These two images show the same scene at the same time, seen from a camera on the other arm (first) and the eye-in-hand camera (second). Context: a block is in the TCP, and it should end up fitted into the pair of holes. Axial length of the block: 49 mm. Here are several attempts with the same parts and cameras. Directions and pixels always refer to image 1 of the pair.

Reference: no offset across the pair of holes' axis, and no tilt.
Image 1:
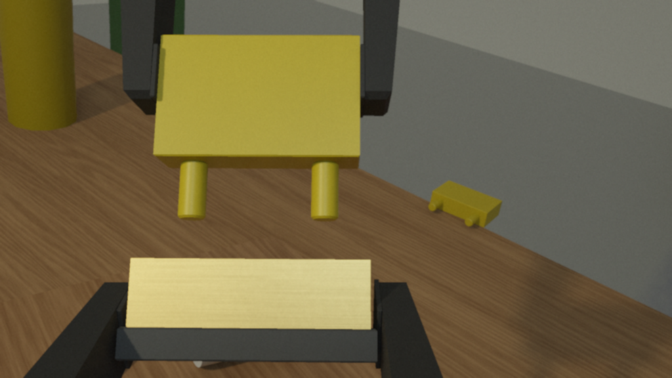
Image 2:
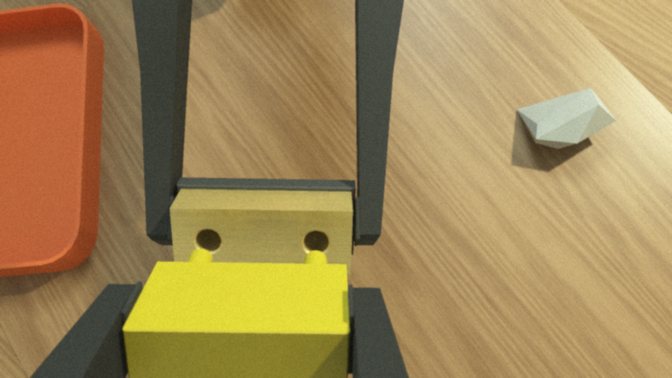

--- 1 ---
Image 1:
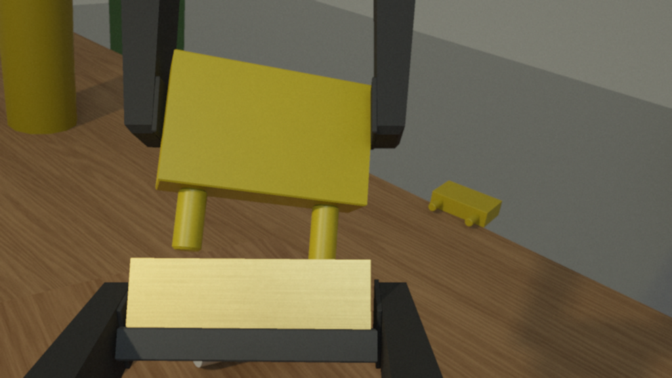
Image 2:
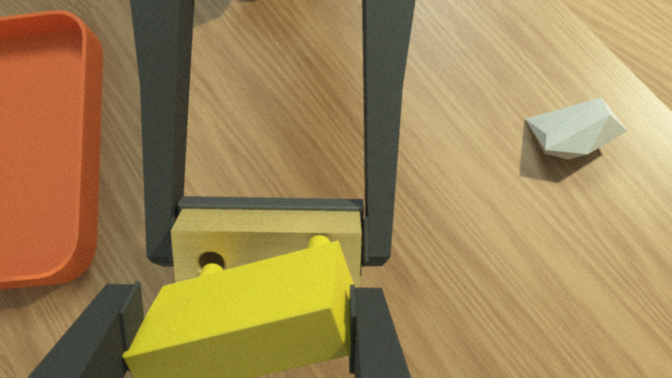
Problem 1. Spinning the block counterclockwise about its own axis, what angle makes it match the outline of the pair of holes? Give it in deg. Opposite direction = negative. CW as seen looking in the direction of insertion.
-18.7
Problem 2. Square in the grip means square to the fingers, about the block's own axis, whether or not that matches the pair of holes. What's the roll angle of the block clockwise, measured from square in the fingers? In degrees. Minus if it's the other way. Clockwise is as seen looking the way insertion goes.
-18.7
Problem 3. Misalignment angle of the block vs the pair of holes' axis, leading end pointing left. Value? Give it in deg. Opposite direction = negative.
3.4
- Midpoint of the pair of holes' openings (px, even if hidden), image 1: (256, 263)

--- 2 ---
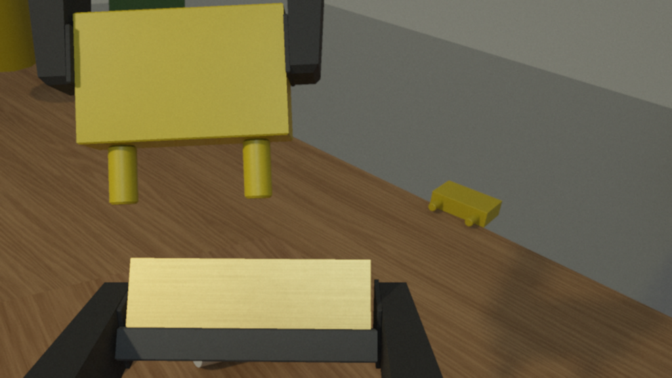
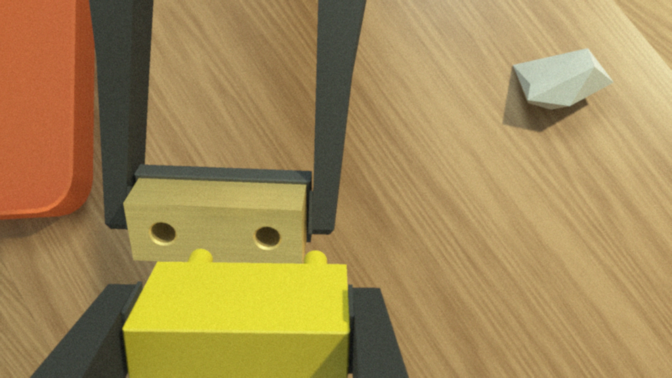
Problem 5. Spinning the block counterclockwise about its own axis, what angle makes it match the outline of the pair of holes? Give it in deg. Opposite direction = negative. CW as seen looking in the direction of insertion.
0.0
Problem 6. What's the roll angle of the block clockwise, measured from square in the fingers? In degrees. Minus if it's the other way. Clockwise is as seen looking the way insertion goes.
0.0
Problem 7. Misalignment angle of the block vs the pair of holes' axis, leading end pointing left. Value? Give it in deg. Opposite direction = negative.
-4.5
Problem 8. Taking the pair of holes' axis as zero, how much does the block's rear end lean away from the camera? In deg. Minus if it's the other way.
-8.0
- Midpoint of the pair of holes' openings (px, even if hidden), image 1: (256, 263)

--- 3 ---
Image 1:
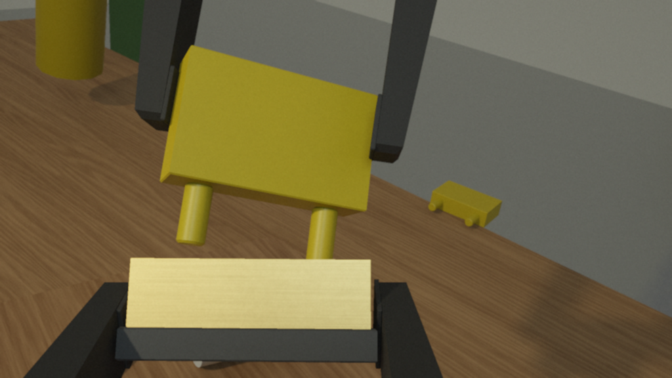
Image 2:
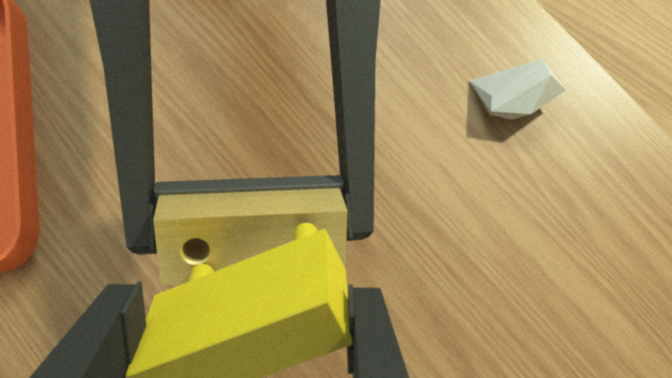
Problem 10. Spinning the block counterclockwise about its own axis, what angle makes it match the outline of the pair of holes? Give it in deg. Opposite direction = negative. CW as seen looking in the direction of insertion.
-24.6
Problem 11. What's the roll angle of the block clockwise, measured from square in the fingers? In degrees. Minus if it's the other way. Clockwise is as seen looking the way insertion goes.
-24.3
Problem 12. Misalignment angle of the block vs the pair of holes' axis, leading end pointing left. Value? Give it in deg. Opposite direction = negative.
6.1
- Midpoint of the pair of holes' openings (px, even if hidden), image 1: (256, 263)

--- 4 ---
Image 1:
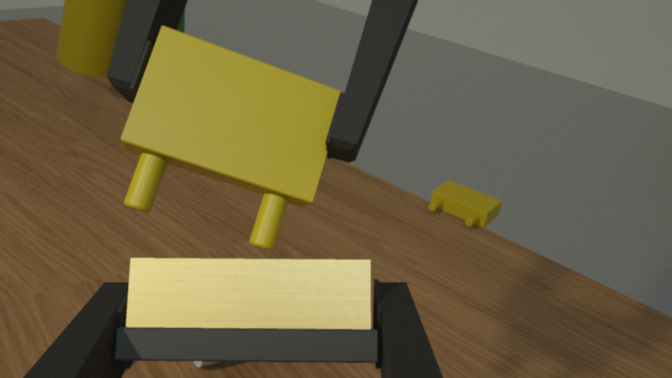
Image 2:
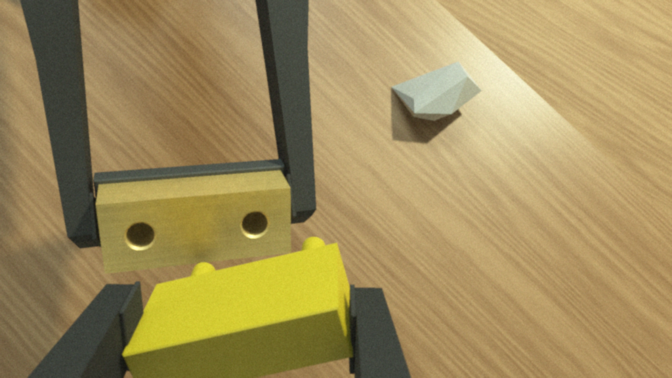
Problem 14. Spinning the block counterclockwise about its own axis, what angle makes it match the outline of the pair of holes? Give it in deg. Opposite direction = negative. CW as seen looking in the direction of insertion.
-15.4
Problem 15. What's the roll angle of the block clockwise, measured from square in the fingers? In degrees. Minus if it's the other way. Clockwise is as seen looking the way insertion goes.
-15.4
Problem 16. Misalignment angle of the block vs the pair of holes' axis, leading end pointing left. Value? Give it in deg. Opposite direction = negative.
15.3
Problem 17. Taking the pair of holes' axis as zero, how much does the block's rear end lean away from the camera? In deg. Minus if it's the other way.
-2.8
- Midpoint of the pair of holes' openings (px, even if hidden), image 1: (256, 263)
